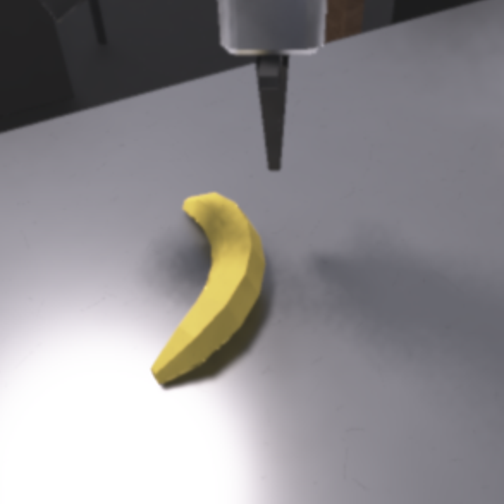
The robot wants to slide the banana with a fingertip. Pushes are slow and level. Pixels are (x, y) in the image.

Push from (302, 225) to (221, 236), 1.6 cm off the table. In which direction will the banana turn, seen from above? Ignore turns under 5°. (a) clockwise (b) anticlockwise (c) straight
b
